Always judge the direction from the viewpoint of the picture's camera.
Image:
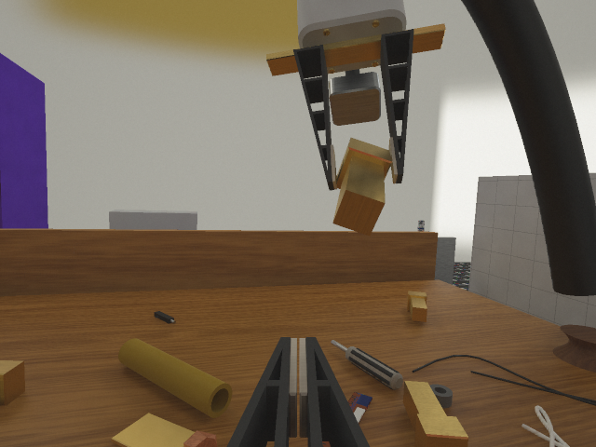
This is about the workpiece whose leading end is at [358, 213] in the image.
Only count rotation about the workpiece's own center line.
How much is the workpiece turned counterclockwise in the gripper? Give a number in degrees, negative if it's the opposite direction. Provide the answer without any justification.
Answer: -25

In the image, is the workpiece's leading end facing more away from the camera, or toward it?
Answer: Toward
